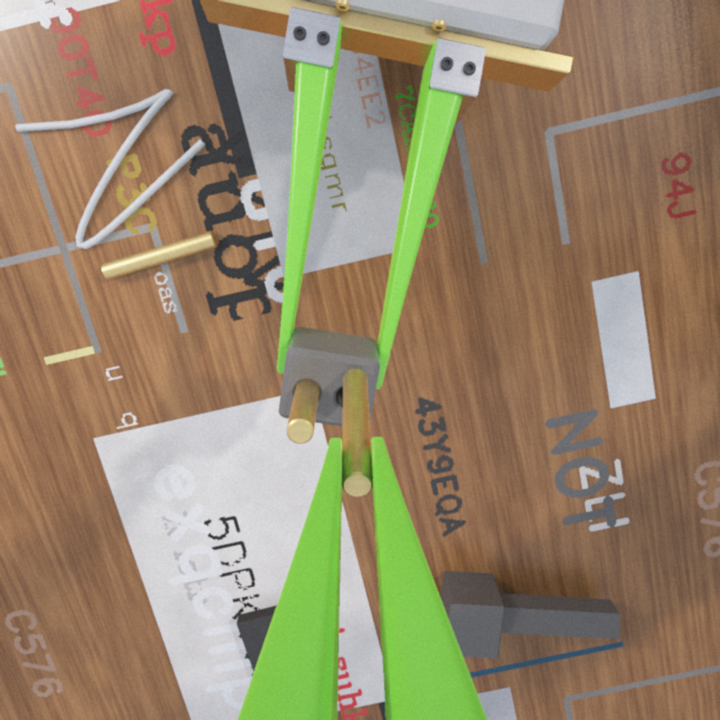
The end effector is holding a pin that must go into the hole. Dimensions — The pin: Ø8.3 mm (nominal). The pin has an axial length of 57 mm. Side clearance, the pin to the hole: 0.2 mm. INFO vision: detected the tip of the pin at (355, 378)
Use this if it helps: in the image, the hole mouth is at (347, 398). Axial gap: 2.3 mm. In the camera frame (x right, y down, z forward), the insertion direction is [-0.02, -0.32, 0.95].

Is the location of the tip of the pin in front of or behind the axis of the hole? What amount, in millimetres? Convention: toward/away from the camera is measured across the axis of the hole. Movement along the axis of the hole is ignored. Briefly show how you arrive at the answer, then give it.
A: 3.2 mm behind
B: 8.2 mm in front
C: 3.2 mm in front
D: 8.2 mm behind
Tip at (355, 378), hole at (347, 398)
Gap along the axis ≈ 2.3 mm
Pushed straight in, it lands at (355, 376)
Its miss has a component of 22.1 px toward the viewer
Scale that way ≈ 2.69 px/mm
Offset = 22.1 / 2.69 = 8.2 mm
Answer: B
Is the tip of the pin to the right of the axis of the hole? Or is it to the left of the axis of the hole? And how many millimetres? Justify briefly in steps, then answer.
Tip at (355, 378), hole at (347, 398)
Gap along the axis ≈ 2.3 mm
Pushed straight in, it lands at (355, 376)
Its miss has a component of 7.5 px to the right
Scale that way ≈ 2.88 px/mm
Offset = 7.5 / 2.88 = 2.6 mm
Answer: right, 2.6 mm
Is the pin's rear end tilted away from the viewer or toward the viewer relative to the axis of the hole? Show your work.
Tip at (355, 378)
50 mm back along its center line: (357, 468)
If it were straight, that would be at (356, 444)
The difference has a component of 25.3 px away from the viewer
At about 3.34 px/mm, that's 25.3 / 3.34 = 7.6 mm
Its rear end leans asin(7.6 / 50) = 9° that way, so its tip points toward the viewer
Answer: away
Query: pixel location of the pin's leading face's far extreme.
(355, 387)
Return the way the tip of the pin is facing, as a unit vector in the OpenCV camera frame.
[-0.03, -0.46, 0.89]
